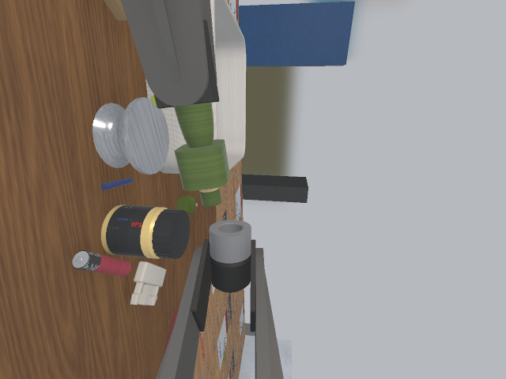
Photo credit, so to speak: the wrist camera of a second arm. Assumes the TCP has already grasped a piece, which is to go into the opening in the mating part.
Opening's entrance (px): (230, 227)
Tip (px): (212, 202)
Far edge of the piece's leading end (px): (212, 199)
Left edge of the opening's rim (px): (218, 227)
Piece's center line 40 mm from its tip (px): (195, 118)
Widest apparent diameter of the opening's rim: 24 px
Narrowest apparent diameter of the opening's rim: 10 px
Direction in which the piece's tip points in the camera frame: [0.11, 0.93, 0.36]
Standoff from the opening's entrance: 0.9 cm
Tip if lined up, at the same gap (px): (230, 209)

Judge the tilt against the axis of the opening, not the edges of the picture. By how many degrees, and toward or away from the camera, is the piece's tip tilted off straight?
6 degrees, away from the camera.

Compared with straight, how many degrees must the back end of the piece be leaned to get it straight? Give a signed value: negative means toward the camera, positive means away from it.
+6°

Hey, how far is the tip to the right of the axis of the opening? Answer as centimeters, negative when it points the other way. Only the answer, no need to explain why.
-0.8

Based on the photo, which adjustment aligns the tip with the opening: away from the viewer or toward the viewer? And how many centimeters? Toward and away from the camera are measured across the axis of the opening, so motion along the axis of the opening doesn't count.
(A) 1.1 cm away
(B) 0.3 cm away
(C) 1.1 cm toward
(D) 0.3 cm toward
C

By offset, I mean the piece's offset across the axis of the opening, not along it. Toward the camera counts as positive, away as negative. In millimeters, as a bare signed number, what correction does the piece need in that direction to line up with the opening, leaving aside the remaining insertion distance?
11

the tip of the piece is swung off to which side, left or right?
right

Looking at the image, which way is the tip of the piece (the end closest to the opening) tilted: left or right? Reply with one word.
right
